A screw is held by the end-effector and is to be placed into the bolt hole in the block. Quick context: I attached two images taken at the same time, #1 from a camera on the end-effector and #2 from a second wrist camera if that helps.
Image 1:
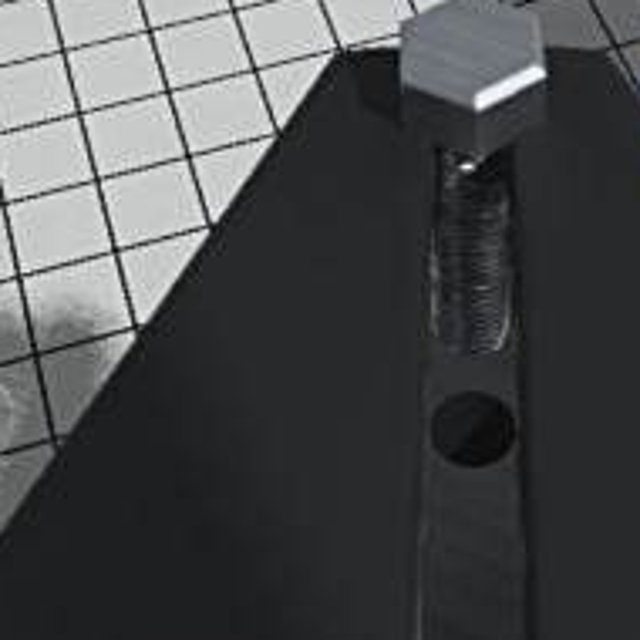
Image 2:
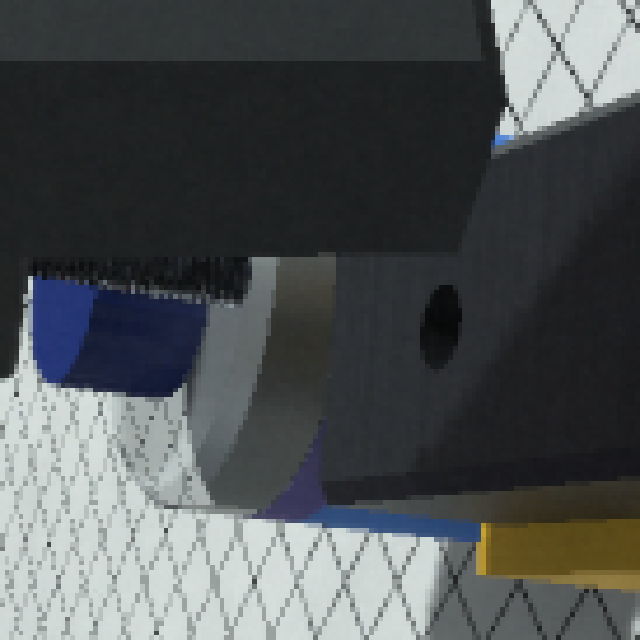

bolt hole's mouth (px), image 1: [472, 428]
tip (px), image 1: [471, 326]
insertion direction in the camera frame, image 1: [0.00, 0.68, 0.74]
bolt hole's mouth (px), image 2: [440, 327]
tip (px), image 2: [240, 274]
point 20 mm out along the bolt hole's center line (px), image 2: [192, 289]
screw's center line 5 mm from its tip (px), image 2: [173, 264]
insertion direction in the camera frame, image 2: [0.91, 0.11, 0.41]
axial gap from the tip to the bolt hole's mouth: 17.5 mm
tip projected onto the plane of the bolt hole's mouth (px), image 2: [457, 308]
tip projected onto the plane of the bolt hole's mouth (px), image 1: [471, 462]
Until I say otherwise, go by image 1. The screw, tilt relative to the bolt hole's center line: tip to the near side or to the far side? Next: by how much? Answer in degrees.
0.0°
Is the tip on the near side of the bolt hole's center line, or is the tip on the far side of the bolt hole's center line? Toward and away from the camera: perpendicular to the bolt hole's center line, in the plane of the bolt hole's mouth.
near side
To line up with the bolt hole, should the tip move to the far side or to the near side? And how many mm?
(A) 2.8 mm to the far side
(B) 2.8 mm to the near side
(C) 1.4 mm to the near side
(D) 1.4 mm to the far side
A
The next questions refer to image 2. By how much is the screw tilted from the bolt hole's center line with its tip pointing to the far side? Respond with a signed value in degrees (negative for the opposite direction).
0.0
